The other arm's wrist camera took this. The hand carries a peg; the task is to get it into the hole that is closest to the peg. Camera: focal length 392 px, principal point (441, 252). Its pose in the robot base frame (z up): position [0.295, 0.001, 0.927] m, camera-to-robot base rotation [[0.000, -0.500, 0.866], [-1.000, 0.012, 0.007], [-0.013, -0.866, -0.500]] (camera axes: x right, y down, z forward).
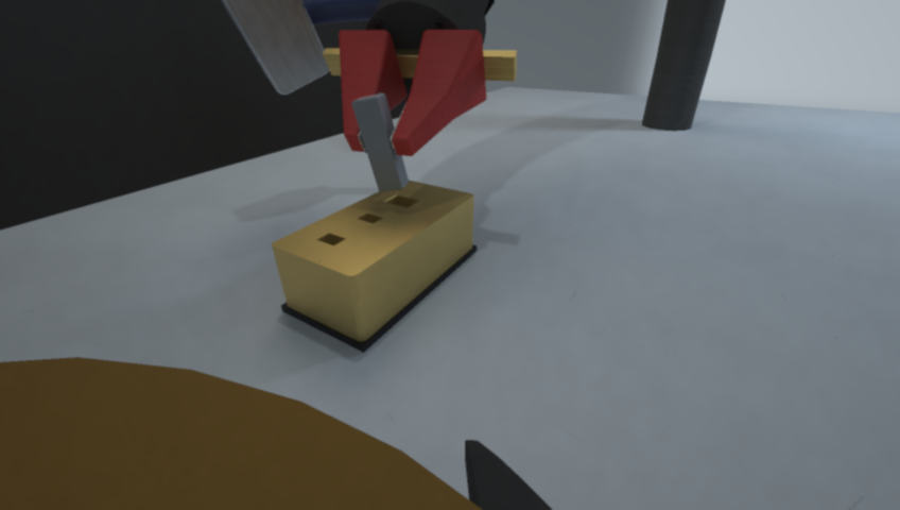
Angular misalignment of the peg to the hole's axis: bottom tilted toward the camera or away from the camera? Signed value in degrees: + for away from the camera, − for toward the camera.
-3

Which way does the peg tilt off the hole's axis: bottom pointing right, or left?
Right

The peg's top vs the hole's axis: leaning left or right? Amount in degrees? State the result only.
Left, 11 deg

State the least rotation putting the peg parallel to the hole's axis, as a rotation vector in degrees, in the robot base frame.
[12, -1, 0]

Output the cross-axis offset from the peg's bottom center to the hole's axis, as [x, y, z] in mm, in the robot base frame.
[3.1, -3.0, 0.0]

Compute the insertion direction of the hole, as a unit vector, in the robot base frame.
[0.00, 0.00, -1.00]

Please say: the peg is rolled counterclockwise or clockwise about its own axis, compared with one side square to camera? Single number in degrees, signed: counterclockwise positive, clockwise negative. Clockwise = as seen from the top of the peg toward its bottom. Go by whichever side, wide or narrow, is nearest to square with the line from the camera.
-29

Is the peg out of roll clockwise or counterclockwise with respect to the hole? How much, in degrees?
Counterclockwise, 15 deg
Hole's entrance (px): (401, 201)
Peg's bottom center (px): (394, 187)
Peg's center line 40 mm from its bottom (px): (371, 107)
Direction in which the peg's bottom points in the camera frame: [0.21, 0.86, 0.47]
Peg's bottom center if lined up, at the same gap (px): (400, 185)
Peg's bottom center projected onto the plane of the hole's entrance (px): (395, 203)
